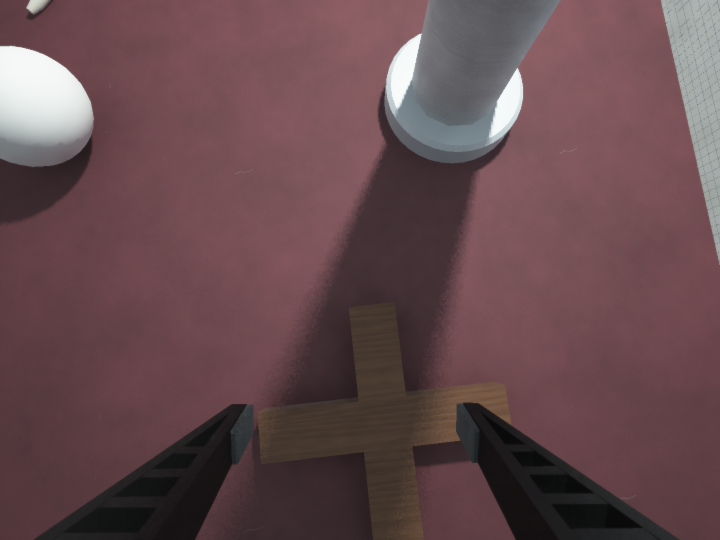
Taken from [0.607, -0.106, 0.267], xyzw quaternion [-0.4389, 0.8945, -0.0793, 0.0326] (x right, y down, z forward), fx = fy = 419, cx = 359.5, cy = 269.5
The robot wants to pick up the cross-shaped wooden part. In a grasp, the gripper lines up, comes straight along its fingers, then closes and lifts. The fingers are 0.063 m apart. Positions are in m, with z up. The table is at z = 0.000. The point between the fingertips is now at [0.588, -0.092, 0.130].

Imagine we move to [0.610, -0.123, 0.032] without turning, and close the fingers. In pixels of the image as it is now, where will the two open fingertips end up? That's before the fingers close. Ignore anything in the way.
[319, 319] and [432, 319]

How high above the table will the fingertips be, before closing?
0.032 m

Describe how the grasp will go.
The fingers miss it, and close on air.

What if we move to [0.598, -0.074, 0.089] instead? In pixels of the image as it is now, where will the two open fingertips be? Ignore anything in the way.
[226, 410] and [382, 410]

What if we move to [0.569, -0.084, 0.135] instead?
[263, 495] and [479, 493]

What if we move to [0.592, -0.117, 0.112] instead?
[316, 356] and [490, 356]

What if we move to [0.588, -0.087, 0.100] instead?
[261, 412] and [426, 411]

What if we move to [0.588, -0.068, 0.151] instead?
[156, 493] and [403, 491]

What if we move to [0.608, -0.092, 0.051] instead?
[267, 359] and [393, 358]

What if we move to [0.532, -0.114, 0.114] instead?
[416, 506] and [602, 505]

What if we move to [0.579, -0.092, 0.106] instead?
[284, 427] and [457, 426]
